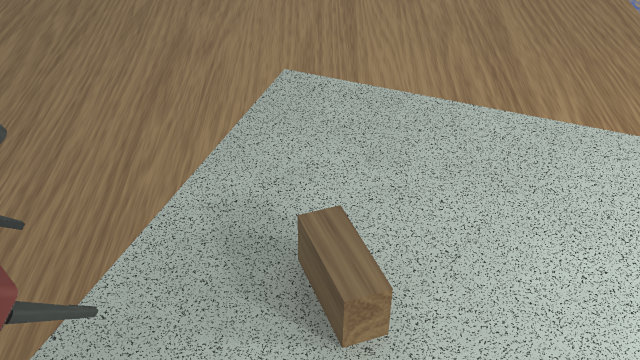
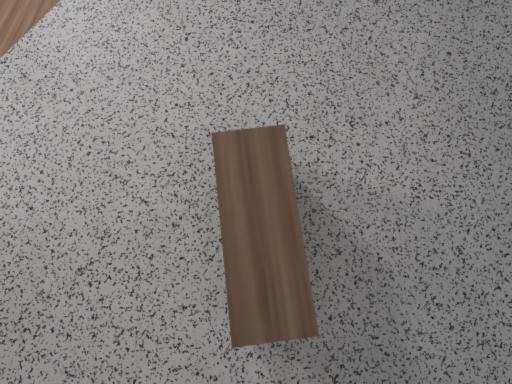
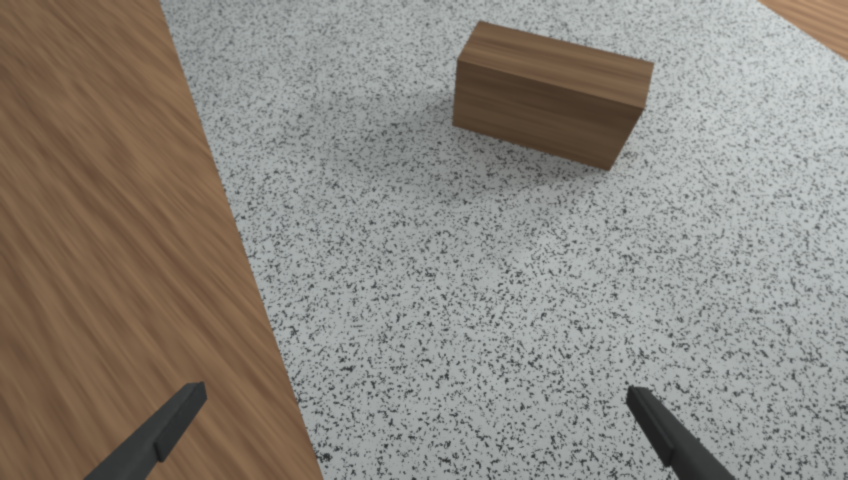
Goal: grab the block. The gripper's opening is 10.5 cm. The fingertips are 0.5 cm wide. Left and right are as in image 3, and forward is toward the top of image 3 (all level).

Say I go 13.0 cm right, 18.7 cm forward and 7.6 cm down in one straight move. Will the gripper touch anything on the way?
Yes
